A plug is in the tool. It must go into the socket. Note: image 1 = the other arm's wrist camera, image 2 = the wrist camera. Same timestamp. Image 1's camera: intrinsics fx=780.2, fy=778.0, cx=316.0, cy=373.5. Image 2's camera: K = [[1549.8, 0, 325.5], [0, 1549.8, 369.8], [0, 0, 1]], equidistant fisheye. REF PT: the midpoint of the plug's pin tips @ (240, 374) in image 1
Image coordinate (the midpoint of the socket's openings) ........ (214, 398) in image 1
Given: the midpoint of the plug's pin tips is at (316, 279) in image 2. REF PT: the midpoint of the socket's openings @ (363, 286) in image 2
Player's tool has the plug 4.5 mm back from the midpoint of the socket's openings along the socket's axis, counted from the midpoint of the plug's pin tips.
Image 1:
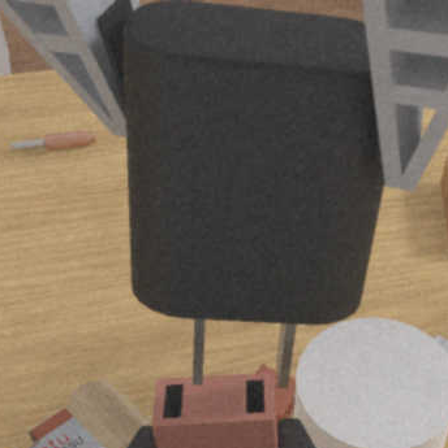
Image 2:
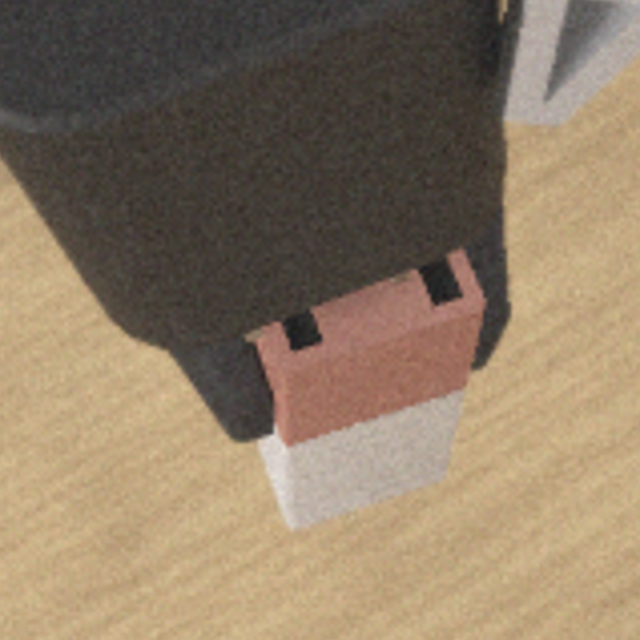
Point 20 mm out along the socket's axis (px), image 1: (200, 293)
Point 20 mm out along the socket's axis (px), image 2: (371, 168)
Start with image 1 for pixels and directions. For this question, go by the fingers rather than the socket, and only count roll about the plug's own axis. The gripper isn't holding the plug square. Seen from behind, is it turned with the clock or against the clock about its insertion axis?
It's turned against the clock.
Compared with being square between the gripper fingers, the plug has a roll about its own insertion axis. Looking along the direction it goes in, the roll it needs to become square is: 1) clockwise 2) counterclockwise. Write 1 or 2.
1
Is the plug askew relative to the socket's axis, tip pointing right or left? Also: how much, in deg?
Left, 7.8 degrees
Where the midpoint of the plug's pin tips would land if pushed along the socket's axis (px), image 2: (316, 303)
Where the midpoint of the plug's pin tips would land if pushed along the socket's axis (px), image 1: (242, 396)
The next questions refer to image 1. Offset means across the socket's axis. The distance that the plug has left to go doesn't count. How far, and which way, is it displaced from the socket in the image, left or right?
4.3 mm right
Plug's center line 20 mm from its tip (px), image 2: (280, 169)
